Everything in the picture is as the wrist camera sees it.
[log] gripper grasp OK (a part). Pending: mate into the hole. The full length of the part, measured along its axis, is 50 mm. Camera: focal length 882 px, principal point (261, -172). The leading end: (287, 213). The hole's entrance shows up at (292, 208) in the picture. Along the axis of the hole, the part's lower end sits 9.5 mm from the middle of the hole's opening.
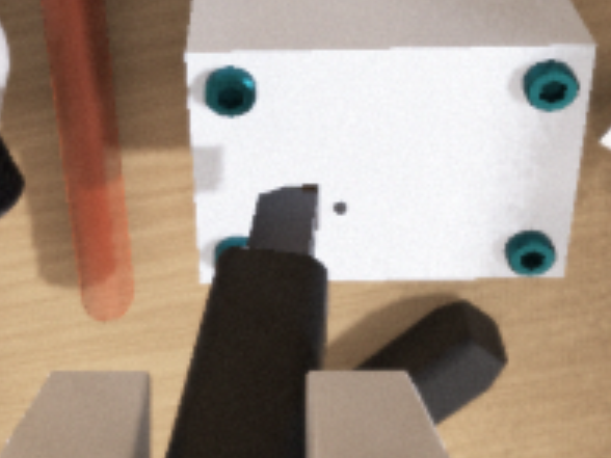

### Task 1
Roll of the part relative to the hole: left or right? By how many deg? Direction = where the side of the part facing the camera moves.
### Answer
right, 1.3°

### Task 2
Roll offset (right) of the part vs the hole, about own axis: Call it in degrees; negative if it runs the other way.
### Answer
1.3

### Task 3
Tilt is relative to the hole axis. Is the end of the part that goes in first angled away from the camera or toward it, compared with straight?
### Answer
away

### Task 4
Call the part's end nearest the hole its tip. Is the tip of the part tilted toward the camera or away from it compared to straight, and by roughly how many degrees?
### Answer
Away from the camera, 2.8°

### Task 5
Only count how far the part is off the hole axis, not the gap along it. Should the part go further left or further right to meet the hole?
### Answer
right

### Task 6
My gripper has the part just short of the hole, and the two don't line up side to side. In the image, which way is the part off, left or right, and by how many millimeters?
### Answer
Left, 0.7 mm

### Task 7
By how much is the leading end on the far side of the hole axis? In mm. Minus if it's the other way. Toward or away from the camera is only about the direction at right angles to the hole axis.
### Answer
-8.7

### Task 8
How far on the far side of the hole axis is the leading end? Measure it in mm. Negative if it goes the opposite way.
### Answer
-8.7

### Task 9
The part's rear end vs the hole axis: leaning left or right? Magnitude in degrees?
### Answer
left, 9.1°

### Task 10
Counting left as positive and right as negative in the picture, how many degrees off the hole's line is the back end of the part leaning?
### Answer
9.1°

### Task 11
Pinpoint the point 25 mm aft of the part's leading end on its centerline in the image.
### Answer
(253, 403)

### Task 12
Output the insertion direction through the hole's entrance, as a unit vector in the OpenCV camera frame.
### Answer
[0.00, -0.37, 0.93]

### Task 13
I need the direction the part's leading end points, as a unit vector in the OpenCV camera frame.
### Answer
[0.16, -0.33, 0.93]

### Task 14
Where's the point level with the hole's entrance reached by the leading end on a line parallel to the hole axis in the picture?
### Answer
(285, 158)

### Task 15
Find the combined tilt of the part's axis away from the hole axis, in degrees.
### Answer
9.5°
